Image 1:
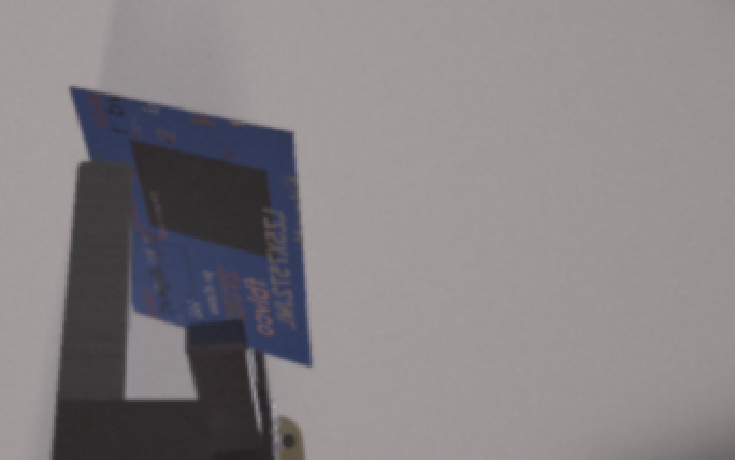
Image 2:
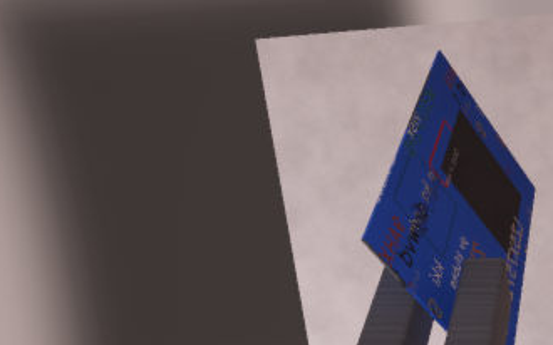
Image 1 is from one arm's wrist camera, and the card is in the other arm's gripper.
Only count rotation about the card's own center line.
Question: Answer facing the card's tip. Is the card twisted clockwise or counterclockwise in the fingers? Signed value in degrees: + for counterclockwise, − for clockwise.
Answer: -26
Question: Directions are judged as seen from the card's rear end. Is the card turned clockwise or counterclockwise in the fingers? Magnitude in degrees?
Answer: counterclockwise, 26°
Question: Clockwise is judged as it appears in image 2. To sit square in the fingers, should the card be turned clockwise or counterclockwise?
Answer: clockwise
